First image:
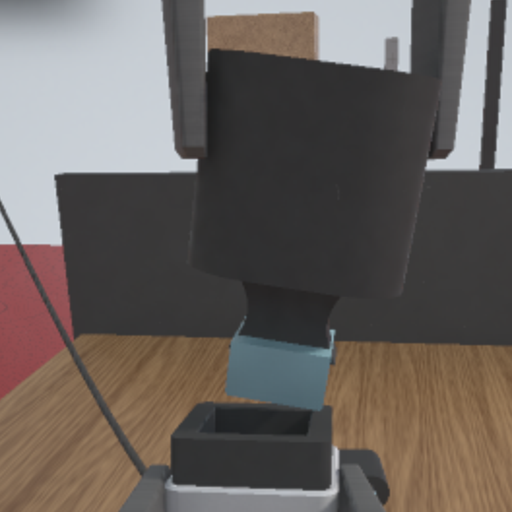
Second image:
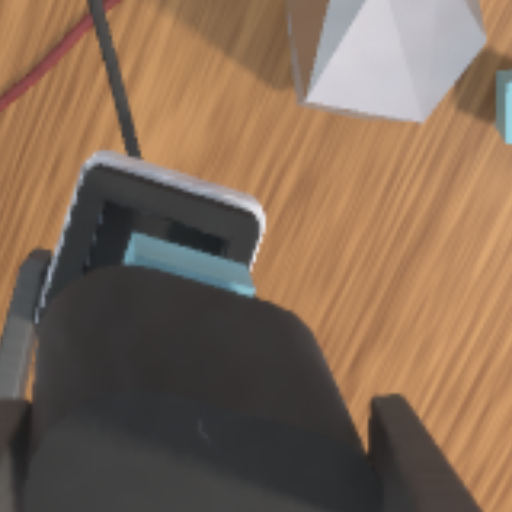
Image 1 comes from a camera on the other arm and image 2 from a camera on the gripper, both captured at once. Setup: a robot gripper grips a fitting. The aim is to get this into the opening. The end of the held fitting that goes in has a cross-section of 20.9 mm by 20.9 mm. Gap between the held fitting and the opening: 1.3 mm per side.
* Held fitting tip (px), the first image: (278, 387)
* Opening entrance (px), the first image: (257, 420)
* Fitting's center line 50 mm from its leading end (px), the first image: (311, 159)
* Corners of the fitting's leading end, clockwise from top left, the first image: (241, 365), (324, 379), (319, 410), (227, 395)
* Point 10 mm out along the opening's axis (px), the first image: (258, 376)
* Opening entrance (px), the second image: (148, 281)
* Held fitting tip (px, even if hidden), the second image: (170, 300)
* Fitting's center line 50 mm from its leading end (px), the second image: (196, 439)
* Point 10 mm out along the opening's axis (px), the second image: (145, 292)
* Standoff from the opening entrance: 8 mm
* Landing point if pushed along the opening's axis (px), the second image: (171, 291)
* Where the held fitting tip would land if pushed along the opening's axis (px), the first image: (278, 421)
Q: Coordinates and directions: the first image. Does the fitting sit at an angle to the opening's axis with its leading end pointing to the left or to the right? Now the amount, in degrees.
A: Left, 7°
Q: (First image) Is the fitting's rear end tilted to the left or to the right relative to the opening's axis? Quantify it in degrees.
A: Right, 7°
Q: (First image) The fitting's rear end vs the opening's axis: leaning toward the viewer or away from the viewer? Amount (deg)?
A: Toward, 9°
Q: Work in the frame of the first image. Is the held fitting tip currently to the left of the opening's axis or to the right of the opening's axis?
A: Right
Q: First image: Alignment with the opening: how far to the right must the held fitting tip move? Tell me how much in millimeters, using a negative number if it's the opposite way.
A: -5
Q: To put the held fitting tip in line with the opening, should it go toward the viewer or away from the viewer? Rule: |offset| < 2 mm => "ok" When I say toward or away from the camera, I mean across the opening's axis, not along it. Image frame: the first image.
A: ok
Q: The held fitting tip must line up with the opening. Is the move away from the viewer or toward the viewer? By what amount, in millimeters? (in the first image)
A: Away, 1 mm
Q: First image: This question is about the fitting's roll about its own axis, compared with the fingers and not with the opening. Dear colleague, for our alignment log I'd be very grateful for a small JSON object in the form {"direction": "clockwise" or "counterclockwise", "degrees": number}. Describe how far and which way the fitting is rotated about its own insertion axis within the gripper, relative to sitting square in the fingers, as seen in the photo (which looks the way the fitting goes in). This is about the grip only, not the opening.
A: {"direction": "clockwise", "degrees": 20}
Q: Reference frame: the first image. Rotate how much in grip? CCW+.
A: +20°
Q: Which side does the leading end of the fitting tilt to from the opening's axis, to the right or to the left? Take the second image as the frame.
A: Left
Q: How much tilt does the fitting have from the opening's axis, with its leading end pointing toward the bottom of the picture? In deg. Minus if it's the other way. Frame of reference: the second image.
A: -11
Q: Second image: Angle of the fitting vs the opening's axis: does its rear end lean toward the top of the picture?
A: No
